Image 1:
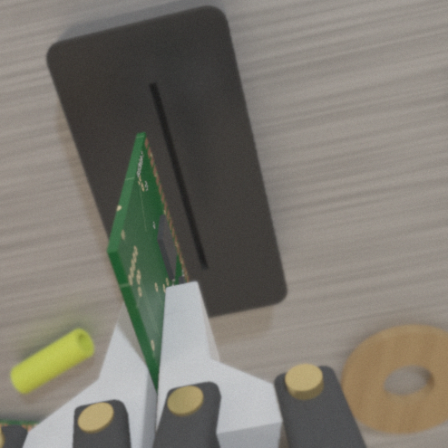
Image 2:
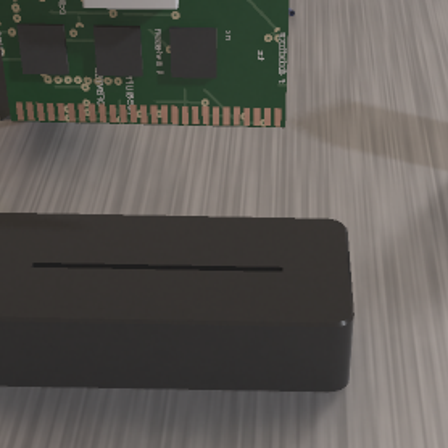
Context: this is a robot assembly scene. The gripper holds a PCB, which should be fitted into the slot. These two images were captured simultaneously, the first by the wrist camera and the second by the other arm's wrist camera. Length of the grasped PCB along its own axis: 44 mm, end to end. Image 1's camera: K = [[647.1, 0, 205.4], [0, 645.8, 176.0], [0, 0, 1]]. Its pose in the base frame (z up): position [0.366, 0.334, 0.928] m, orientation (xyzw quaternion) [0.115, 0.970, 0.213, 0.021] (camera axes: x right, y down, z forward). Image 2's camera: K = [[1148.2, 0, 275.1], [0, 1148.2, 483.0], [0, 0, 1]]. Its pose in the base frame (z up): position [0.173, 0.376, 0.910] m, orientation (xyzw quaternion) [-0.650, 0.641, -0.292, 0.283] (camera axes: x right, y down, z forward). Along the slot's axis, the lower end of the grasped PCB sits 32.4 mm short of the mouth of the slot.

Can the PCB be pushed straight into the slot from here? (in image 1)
Yes. It's lined up and straight, so slide it straight in.
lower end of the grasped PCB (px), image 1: (176, 249)
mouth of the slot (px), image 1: (180, 182)
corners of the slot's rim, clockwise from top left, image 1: (149, 85), (156, 83), (208, 267), (201, 269)
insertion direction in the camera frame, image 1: [-0.01, -0.42, 0.91]
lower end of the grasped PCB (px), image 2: (148, 123)
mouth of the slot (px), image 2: (157, 267)
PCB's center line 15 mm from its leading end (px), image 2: (144, 46)
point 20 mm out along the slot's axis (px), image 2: (152, 181)
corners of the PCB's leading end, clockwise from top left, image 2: (16, 118), (281, 124), (281, 128), (14, 121)
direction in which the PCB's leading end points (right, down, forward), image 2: [-0.02, 0.75, 0.67]
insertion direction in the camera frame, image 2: [-0.02, 0.74, 0.67]
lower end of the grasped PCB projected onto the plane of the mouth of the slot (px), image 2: (157, 267)
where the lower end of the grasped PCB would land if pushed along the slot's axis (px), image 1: (180, 182)
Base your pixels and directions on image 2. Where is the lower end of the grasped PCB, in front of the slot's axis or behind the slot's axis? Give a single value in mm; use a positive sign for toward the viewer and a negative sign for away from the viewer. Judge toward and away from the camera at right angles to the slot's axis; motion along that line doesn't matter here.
0
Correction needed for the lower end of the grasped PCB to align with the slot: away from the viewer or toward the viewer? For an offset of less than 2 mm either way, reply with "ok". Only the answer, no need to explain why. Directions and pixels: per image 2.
ok
